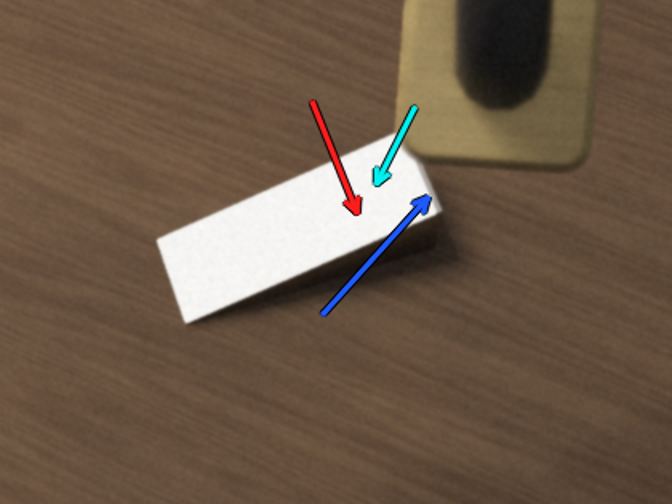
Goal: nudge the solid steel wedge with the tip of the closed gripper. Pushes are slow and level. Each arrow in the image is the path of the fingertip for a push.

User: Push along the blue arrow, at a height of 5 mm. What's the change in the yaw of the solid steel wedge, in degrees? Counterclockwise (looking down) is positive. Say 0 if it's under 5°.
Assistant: 21
